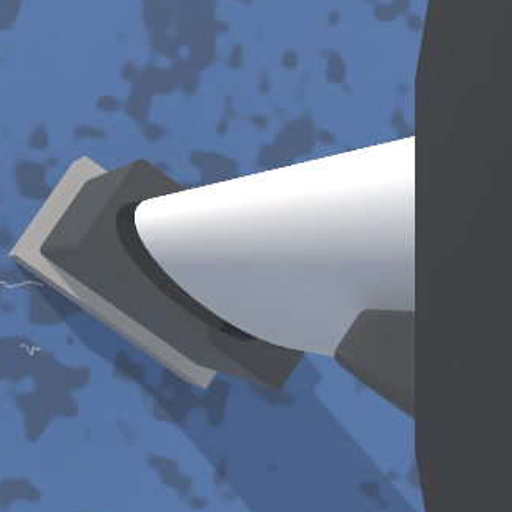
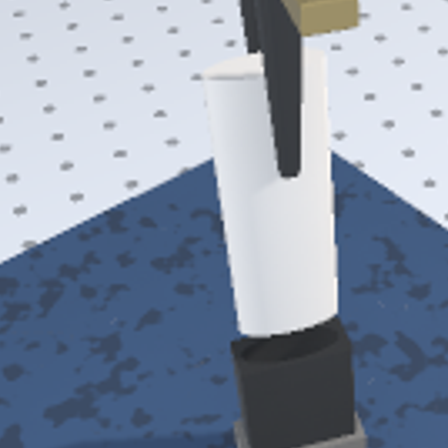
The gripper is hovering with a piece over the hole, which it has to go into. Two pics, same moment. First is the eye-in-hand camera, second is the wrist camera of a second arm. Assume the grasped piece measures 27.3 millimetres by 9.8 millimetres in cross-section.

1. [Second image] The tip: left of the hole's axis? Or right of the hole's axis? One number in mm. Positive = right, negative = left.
0.2
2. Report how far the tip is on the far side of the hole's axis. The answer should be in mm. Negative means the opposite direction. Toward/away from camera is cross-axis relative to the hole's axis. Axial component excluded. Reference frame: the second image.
0.0
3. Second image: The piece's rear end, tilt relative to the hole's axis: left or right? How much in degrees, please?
0°
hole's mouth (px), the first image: [209, 275]
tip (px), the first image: [231, 274]
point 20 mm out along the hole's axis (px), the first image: [260, 276]
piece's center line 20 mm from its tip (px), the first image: [290, 276]
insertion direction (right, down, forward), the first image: [-0.14, 0.00, 0.99]
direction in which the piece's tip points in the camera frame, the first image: [-0.15, 0.00, 0.99]
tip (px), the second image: [289, 318]
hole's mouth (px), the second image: [291, 345]
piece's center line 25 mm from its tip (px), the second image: [282, 246]
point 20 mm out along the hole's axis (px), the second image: [285, 291]
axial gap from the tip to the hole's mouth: 10.0 mm
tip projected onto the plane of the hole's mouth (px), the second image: [291, 344]
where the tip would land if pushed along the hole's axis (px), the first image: [207, 273]
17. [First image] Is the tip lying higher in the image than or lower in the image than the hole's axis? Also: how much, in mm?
0.1 mm higher
